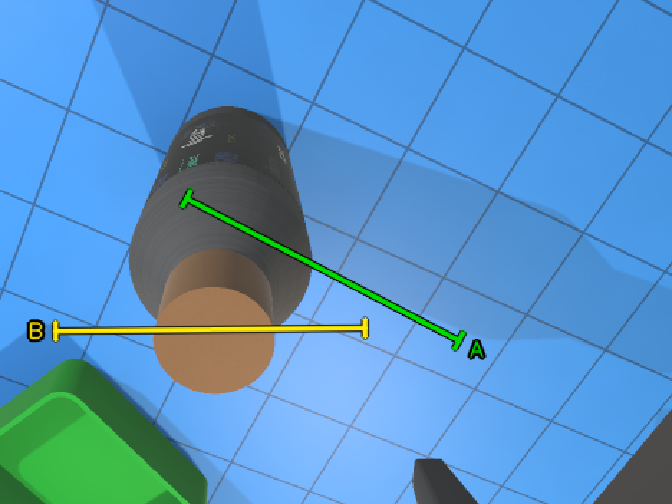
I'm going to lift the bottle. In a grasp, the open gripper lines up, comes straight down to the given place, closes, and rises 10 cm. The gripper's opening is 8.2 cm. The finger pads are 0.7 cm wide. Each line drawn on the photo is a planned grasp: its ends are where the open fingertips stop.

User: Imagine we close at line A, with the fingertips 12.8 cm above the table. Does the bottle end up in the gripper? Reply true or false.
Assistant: false
